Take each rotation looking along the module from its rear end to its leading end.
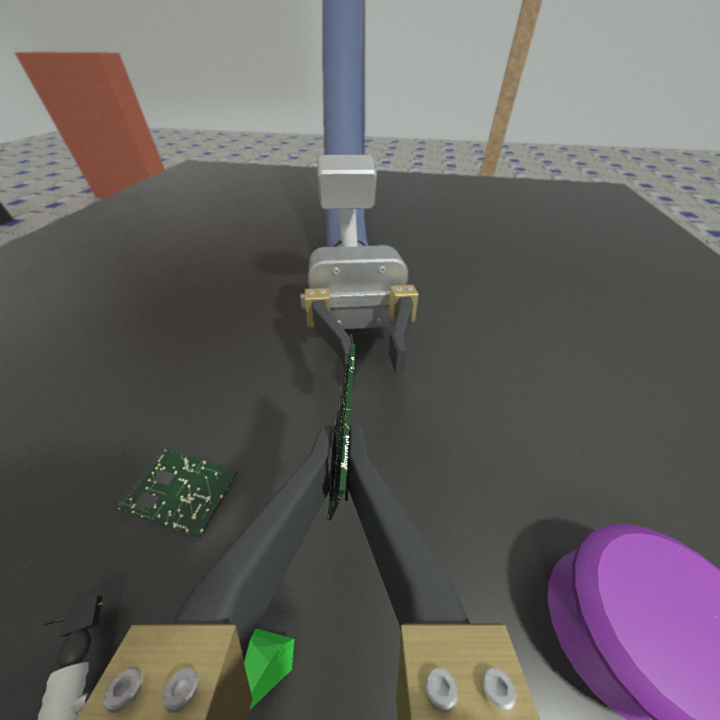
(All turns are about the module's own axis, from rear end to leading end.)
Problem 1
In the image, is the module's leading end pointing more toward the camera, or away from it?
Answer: Away

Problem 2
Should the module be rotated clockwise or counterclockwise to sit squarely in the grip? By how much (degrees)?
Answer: 10° counterclockwise
